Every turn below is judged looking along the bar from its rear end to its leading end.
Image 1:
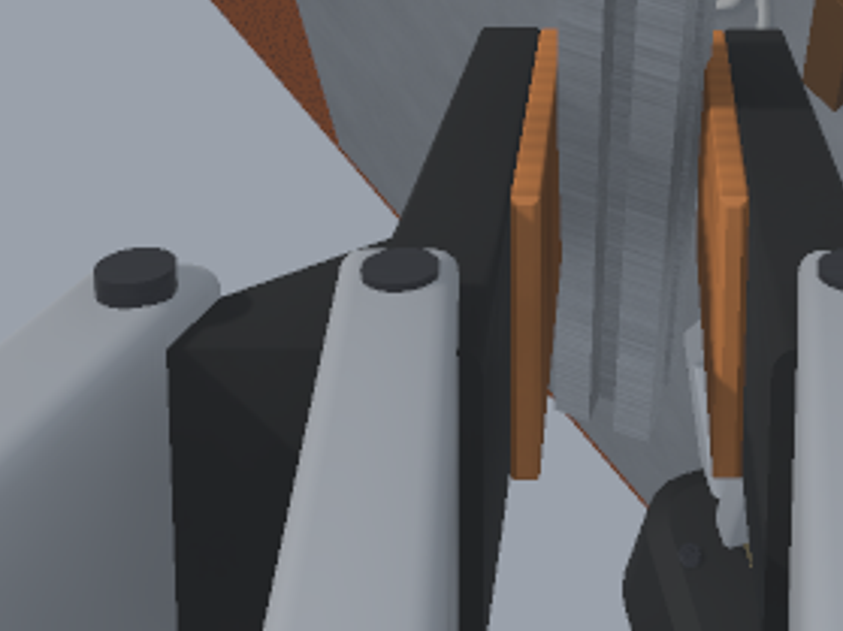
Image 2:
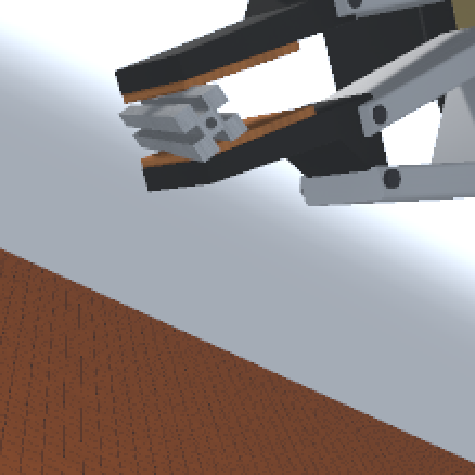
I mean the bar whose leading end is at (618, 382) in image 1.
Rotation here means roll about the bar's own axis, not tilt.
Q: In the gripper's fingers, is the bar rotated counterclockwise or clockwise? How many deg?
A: 19° clockwise
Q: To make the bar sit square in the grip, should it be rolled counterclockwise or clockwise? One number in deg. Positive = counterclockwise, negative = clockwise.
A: 19
